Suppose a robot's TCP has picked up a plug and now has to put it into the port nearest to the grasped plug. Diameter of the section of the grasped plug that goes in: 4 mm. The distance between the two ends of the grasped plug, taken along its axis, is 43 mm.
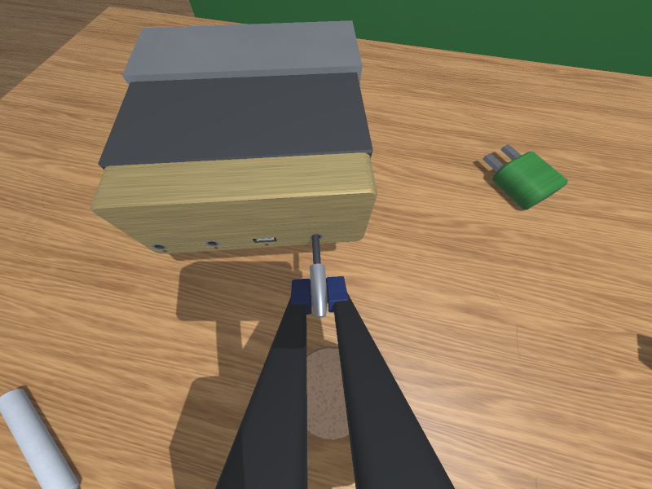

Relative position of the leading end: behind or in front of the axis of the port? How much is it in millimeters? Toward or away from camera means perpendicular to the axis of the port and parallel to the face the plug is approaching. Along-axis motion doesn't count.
2.3 mm in front

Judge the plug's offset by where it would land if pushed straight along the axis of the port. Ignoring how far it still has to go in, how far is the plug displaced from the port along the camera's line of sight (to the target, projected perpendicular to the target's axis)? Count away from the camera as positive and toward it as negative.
-2.3 mm

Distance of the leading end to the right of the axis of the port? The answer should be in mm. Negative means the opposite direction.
-0.7
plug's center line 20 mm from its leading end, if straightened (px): (317, 270)
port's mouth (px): (316, 236)

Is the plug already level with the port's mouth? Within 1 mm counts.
yes
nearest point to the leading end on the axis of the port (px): (316, 237)
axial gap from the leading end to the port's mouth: 0.1 mm
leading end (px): (315, 235)
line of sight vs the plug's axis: 63°
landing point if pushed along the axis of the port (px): (315, 235)
